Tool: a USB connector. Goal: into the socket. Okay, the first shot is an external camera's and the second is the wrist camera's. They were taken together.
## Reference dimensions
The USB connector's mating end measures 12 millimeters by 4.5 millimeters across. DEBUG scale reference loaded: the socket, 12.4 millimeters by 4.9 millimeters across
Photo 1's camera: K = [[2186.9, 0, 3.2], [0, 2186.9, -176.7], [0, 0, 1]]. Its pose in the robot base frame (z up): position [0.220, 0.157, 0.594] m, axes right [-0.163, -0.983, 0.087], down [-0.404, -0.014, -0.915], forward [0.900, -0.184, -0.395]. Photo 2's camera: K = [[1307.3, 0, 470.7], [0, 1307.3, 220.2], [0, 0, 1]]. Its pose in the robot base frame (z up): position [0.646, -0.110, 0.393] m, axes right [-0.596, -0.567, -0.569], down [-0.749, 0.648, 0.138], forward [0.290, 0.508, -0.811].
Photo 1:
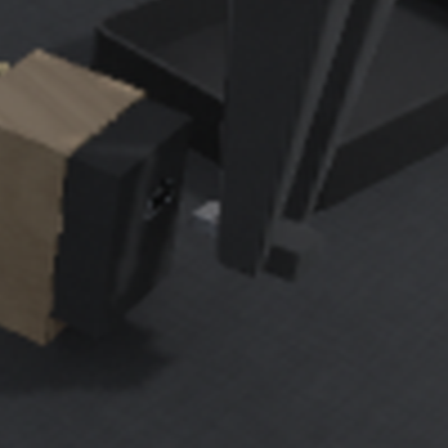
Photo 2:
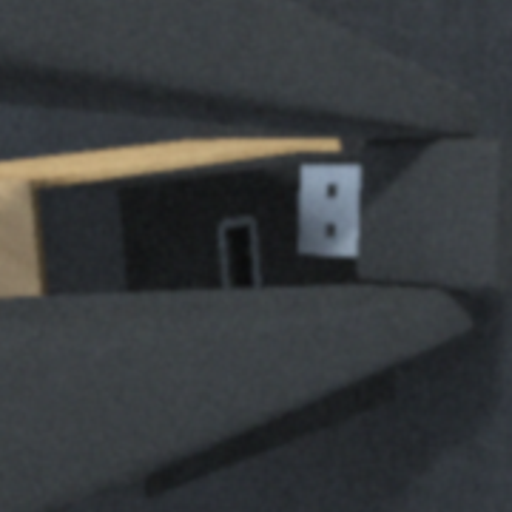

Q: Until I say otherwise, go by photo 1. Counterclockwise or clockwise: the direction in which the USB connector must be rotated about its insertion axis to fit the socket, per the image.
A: counterclockwise
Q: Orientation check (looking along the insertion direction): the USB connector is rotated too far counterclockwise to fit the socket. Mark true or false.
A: False
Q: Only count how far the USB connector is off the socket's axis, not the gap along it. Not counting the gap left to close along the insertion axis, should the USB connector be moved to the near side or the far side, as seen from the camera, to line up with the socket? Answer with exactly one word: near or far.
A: near
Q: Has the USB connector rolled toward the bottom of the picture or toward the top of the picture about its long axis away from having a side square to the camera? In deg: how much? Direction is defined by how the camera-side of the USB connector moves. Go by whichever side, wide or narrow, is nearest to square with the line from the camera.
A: Can't tell exactly from this view: somewhere between 1° up and 47° down. A closer look or another angle would help.
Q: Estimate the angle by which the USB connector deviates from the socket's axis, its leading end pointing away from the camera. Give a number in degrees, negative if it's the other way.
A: 0
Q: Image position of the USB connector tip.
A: (200, 213)
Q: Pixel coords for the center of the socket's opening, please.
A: (160, 198)
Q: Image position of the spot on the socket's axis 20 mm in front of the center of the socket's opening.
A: (224, 225)
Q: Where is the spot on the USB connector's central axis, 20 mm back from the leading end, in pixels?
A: (265, 240)
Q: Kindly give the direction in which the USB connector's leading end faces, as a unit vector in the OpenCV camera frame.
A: [-0.84, -0.28, 0.47]
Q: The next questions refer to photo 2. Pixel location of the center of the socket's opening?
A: (240, 270)
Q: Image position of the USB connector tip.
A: (310, 209)
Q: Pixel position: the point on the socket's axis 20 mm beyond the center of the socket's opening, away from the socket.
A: (352, 278)
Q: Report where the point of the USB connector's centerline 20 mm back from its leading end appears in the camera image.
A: (428, 213)
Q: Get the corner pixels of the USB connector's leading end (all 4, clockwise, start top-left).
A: (300, 164), (322, 166), (319, 254), (297, 254)
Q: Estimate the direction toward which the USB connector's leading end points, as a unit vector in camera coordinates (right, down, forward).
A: [-0.82, -0.03, 0.57]
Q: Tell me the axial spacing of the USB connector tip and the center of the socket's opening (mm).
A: 9.2 mm
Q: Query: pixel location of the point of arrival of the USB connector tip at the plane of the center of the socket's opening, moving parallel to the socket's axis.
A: (260, 208)
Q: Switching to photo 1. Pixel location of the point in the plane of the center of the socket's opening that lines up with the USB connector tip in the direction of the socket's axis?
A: (171, 201)
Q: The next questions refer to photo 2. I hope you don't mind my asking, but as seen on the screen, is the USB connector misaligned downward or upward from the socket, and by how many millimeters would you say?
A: Upward, 8.7 mm
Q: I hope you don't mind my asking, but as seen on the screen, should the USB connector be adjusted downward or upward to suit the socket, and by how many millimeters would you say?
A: Downward, 8.7 mm
